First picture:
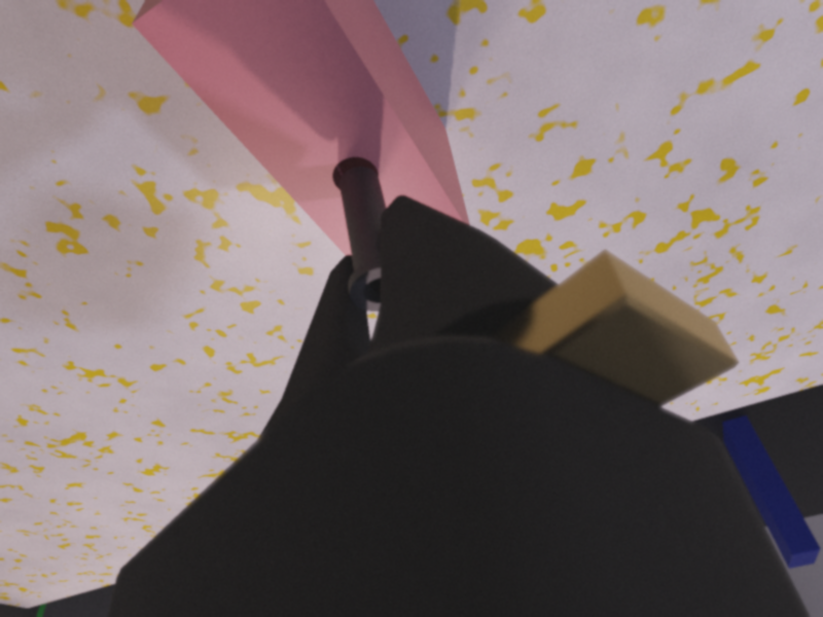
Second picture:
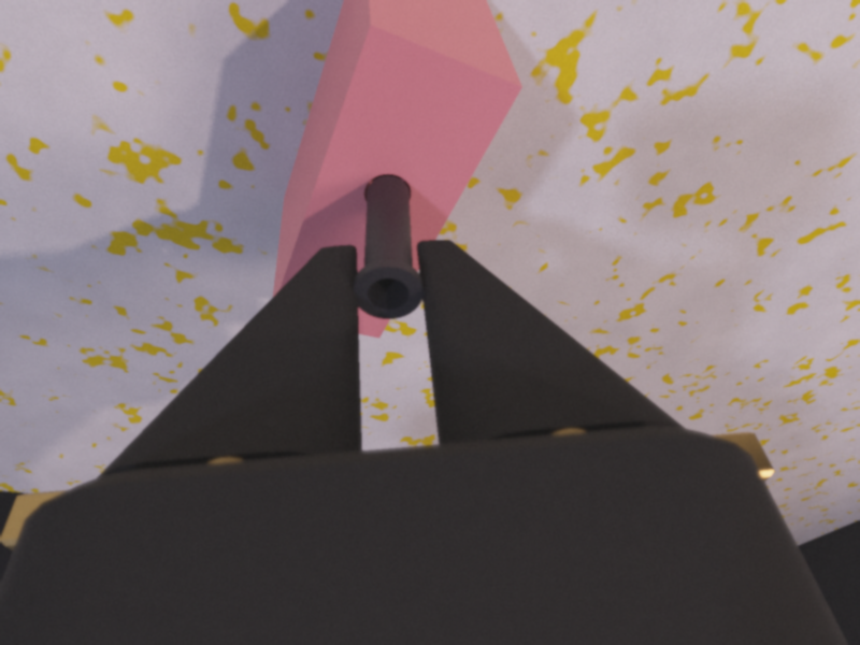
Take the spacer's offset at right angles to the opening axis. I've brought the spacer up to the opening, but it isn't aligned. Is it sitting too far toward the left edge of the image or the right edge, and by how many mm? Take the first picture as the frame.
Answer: The right edge, 0.8 mm
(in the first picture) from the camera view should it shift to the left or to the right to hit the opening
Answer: to the left
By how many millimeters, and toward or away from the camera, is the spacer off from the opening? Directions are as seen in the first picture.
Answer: 0.7 mm away from the camera.
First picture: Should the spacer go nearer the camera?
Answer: Yes
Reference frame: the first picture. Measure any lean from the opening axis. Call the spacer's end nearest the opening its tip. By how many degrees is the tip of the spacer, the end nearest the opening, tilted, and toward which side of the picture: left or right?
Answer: 6° to the left
